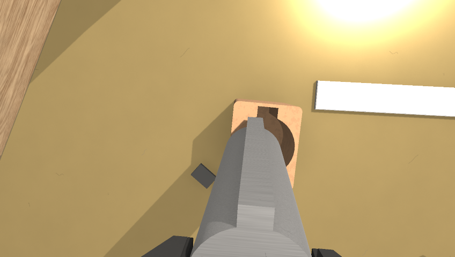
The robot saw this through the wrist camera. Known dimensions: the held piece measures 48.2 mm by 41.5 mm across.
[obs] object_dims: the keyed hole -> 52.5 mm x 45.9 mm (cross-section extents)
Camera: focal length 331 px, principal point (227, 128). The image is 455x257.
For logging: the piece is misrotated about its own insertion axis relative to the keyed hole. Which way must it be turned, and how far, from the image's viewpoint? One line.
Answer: clockwise 2 degrees
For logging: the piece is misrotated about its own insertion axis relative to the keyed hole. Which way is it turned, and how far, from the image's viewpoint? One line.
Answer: counterclockwise 2 degrees
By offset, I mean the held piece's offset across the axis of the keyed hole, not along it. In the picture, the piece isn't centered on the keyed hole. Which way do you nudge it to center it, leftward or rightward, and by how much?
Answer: Rightward, 8.3 mm
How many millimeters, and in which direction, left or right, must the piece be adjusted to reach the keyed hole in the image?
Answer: 8.3 mm, right
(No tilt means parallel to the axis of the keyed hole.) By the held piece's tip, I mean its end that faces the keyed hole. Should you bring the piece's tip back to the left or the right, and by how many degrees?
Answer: The left, 3°
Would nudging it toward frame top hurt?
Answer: No
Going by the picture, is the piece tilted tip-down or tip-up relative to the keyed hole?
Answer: tip-up
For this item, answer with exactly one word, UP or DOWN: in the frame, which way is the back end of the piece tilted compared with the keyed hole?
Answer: DOWN
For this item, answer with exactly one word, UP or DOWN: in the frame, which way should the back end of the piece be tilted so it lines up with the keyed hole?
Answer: UP
